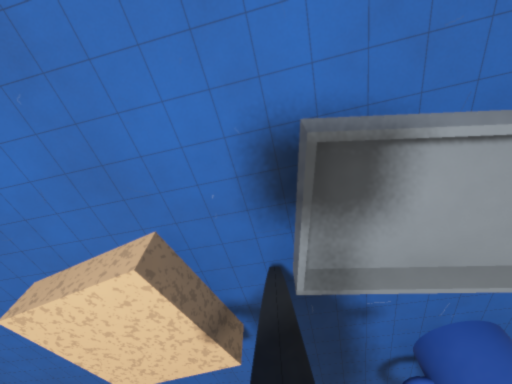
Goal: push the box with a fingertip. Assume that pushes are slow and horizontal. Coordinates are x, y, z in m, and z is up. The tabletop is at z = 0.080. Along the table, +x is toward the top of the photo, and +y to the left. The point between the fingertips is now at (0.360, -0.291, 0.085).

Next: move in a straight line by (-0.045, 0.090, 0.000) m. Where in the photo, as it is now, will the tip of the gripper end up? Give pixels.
(150, 308)

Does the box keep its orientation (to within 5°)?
Yes
